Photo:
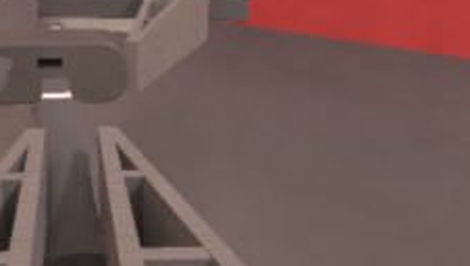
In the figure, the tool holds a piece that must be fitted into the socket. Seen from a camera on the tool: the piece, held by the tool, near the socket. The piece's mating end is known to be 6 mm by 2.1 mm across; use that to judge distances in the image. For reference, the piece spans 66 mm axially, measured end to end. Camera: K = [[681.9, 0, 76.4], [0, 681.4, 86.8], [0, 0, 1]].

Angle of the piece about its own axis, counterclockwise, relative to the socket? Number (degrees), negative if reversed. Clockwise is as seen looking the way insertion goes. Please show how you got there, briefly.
Across its tip, its midline runs from (45, 81) to (63, 80)
Matched to the socket, that would run from (45, 81) to (63, 80)
So it's rolled about 0°
Answer: 0

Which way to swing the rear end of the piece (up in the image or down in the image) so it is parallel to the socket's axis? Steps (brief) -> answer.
Tip at (54, 81)
50 mm back along its center line: (71, 206)
If it were straight, that would be at (48, 169)
The difference has a component of 38.6 px down in the image
At about 5.88 px/mm, that's 38.6 / 5.88 = 6.6 mm
Its rear end leans asin(6.6 / 50) = 8° that way, so its tip points up in the image
Answer: Up

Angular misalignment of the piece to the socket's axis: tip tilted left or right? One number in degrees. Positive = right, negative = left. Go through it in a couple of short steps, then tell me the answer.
Tip at (54, 81)
50 mm back along its center line: (71, 206)
If it were straight, that would be at (48, 169)
The difference has a component of 22.8 px right
At about 6.4 px/mm, that's 22.8 / 6.4 = 3.6 mm
Its rear end leans asin(3.6 / 50) = 4° that way, so its tip points left
Answer: -4

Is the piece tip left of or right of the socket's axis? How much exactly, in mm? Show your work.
Tip at (54, 81), socket at (49, 63)
Gap along the axis ≈ 17.3 mm
Pushed straight in, it lands at (55, 62)
Its miss has a component of 5.5 px right
Scale that way ≈ 4.01 px/mm
Offset = 5.5 / 4.01 = 1.4 mm
Answer: Right, 1.4 mm

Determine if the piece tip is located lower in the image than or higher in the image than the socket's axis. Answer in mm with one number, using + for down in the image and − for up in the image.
-0.2

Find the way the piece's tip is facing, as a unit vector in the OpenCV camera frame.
[-0.09, -0.40, 0.91]

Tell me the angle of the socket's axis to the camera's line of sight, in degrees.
14°

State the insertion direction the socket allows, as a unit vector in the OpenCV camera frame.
[-0.02, -0.28, 0.96]

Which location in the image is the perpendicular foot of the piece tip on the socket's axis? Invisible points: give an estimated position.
(48, 82)
